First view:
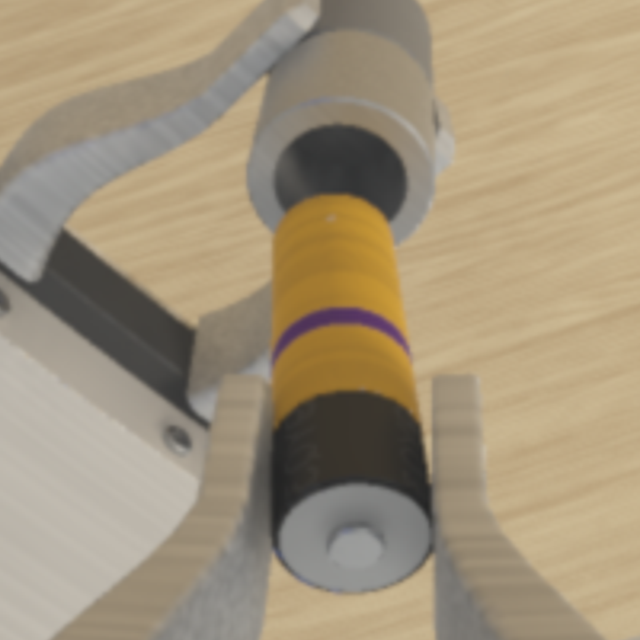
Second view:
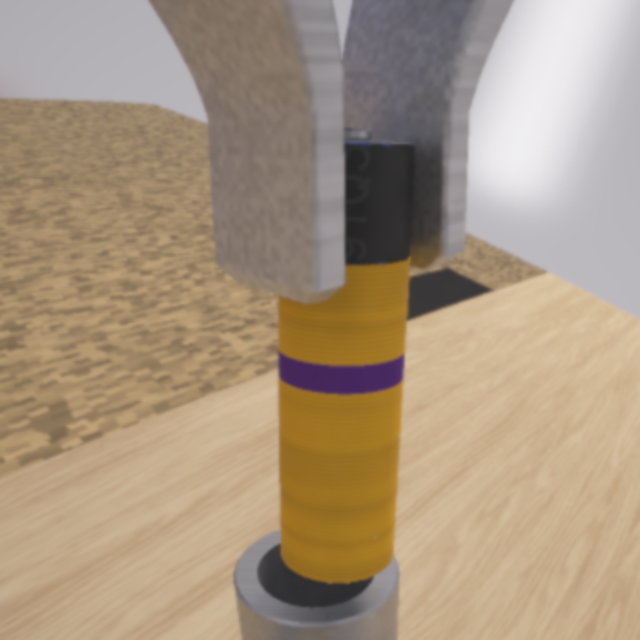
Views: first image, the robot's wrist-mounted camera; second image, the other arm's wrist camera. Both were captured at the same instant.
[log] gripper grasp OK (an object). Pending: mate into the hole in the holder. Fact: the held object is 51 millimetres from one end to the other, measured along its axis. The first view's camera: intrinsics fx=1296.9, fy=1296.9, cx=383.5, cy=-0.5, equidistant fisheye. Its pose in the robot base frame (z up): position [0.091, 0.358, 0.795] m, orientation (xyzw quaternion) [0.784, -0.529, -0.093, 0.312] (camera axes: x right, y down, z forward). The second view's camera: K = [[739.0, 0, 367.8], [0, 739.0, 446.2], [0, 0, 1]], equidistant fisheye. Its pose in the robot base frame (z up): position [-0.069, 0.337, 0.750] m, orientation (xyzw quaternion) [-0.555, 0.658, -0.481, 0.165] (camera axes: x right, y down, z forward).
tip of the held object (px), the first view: [332, 245]
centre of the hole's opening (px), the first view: [340, 183]
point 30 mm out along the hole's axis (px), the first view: [325, 334]
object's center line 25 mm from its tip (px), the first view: [341, 371]
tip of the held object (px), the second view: [337, 553]
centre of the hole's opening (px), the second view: [316, 568]
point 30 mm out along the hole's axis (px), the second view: [306, 363]
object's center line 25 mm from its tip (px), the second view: [341, 364]
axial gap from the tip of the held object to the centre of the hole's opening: 5.8 mm
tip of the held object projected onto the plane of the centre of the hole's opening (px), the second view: [338, 588]
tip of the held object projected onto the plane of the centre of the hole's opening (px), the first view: [335, 220]
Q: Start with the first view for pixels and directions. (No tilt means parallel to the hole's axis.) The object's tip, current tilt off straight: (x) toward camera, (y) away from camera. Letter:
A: y
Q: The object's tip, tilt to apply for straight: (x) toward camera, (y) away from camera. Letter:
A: x
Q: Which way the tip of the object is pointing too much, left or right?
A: It points too much to the left.
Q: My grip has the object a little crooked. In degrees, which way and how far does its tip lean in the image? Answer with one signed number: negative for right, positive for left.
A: 5°
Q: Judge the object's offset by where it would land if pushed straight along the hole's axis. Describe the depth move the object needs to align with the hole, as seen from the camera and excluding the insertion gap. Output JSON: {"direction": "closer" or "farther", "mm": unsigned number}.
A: {"direction": "closer", "mm": 5.2}
